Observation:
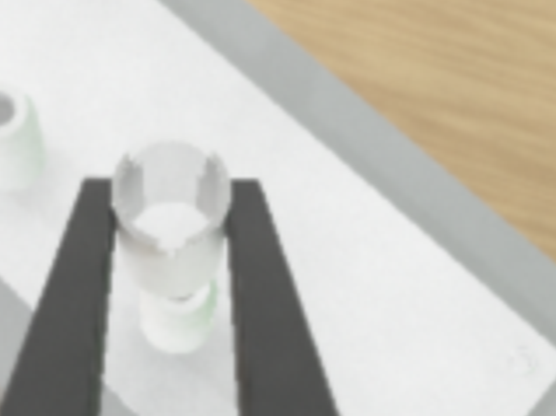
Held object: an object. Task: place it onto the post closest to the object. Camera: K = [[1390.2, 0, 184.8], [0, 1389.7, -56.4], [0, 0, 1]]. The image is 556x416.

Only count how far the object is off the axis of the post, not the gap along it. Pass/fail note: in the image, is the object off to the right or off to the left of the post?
Off to the left
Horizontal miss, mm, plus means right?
-1 mm
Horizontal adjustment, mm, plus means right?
1 mm
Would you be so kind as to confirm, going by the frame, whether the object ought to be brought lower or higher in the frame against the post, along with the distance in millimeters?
Lower, 1 mm
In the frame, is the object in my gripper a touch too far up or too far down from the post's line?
up
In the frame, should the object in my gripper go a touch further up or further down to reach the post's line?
down
